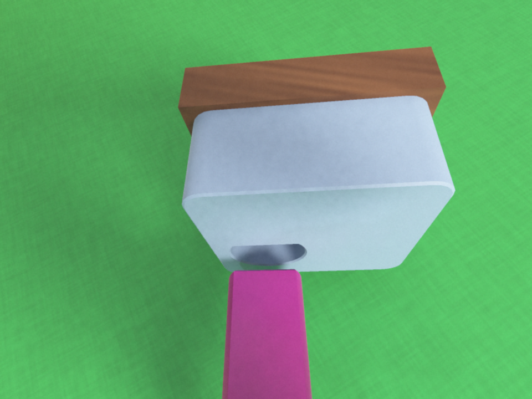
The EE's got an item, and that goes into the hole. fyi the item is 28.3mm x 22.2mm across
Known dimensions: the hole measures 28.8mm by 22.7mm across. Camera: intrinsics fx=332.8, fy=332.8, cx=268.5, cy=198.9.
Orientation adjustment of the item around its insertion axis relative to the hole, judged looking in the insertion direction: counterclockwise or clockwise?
counterclockwise

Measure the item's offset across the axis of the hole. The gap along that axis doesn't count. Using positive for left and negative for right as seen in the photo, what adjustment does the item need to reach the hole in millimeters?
-1 mm

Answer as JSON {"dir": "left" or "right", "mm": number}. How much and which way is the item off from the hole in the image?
{"dir": "left", "mm": 1}

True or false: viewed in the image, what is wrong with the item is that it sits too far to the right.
False

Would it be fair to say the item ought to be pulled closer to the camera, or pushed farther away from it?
pulled

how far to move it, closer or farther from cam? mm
closer, 7 mm

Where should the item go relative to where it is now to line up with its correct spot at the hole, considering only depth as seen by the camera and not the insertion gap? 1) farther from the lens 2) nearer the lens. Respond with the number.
2

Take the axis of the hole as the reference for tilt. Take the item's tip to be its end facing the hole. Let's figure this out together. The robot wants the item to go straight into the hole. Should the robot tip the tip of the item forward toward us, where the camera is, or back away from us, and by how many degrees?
Forward toward us, 10 degrees.

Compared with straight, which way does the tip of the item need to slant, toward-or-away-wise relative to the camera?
Toward the camera
